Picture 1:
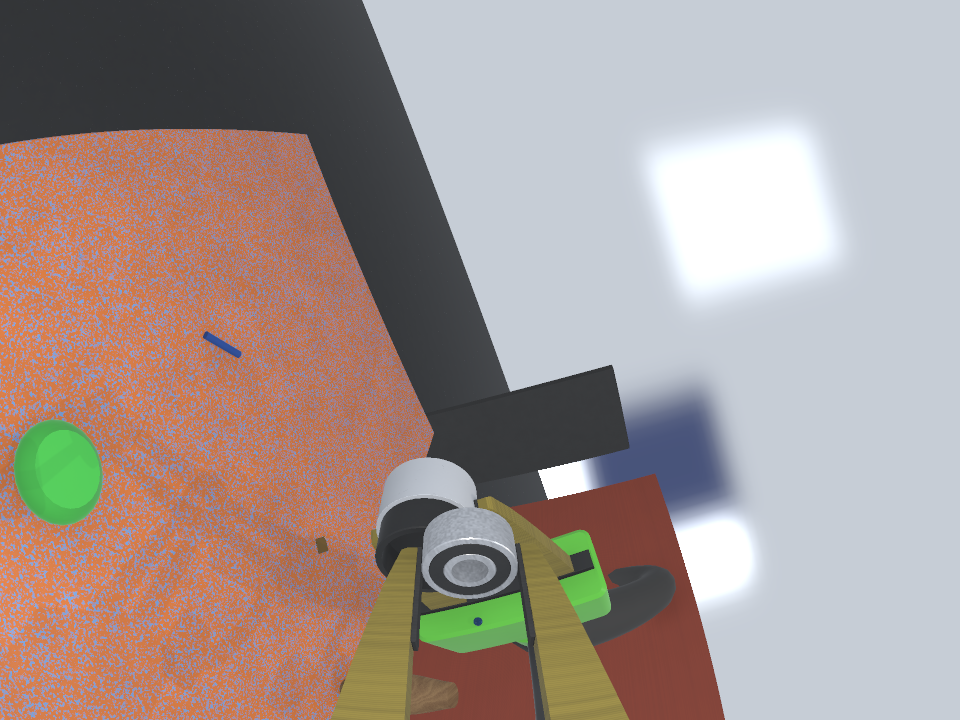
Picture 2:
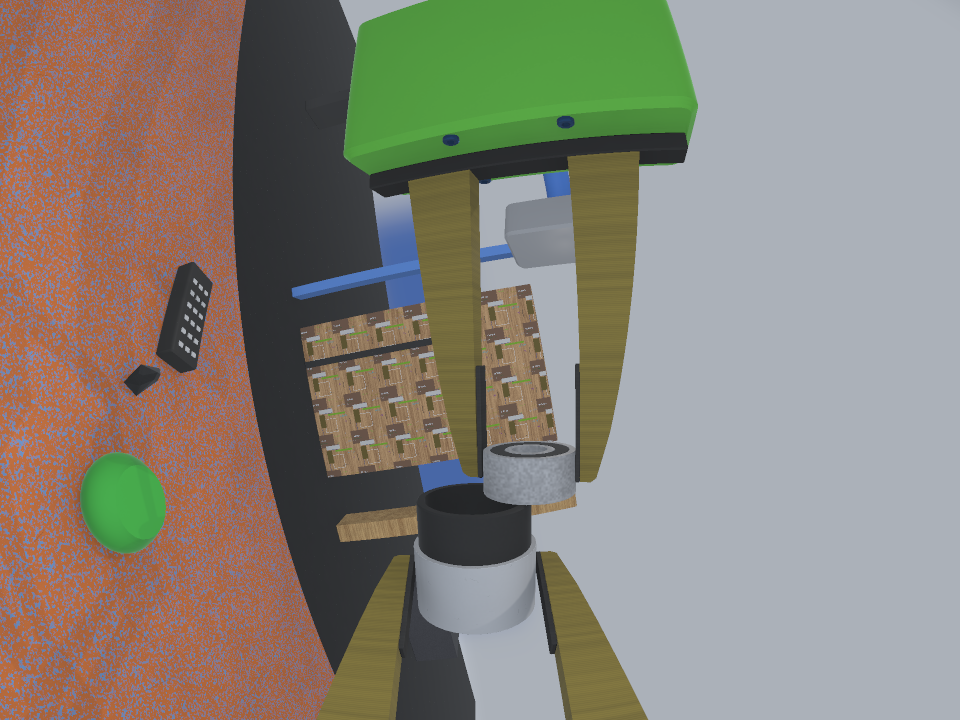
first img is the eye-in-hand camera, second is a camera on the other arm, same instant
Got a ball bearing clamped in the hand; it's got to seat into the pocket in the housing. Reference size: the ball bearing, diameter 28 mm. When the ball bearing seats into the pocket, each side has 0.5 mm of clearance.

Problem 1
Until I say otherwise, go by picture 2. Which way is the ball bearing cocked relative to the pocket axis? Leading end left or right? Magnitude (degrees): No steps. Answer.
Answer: 0°
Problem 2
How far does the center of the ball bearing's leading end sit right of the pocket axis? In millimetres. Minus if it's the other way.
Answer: 17
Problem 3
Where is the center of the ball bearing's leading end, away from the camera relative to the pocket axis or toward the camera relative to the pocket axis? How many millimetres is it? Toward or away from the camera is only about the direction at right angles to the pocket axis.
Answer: away, 6 mm
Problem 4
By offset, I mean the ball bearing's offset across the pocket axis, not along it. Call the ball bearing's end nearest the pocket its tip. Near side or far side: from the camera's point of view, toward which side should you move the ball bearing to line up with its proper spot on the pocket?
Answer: Near side
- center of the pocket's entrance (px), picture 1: (425, 562)
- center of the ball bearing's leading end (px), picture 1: (468, 540)
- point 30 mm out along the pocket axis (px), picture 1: (421, 638)
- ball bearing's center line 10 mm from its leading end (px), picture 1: (469, 563)
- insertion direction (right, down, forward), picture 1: [-0.05, -0.39, 0.92]
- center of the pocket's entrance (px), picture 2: (473, 498)
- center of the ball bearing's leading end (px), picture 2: (529, 490)
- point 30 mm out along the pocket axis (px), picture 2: (471, 395)
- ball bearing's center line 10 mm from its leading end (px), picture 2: (529, 458)
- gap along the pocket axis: 0 mm
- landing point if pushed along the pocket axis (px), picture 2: (529, 491)
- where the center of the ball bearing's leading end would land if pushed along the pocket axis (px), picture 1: (468, 540)
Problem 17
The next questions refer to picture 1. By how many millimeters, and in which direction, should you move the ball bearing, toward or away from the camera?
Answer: 11 mm away from the camera
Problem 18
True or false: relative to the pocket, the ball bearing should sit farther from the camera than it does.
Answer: True
